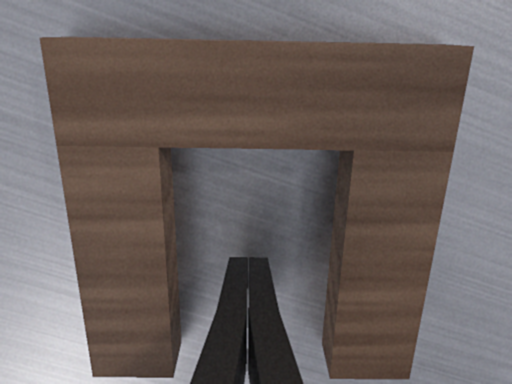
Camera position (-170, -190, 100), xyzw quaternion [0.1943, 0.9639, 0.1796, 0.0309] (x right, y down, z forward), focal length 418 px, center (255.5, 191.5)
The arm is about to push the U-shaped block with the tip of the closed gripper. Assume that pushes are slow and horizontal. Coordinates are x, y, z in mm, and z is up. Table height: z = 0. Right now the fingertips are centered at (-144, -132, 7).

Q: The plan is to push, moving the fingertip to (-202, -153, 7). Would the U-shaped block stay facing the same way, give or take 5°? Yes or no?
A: No

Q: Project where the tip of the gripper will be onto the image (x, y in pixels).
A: (447, 130)

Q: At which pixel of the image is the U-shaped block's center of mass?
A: (255, 200)
